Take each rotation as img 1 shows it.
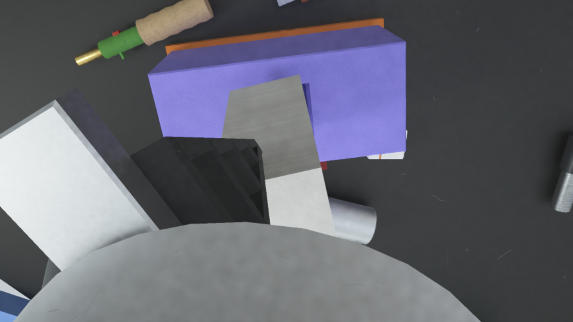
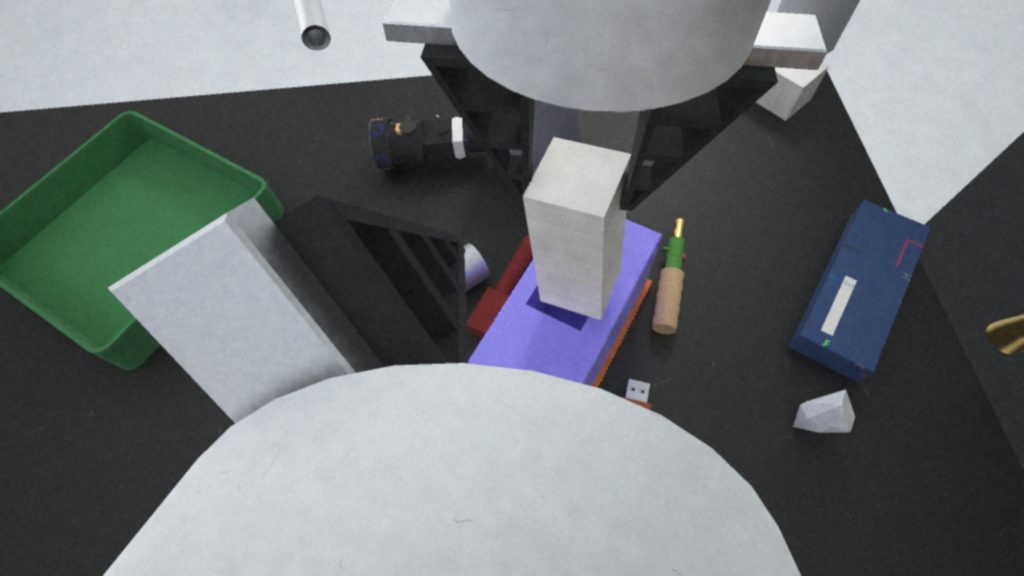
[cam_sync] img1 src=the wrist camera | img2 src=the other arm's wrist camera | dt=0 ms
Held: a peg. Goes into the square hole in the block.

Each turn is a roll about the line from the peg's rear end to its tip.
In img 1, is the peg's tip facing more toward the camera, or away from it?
away

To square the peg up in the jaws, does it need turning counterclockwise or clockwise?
counterclockwise

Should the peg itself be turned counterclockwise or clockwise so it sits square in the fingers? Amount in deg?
counterclockwise, 16.5 degrees
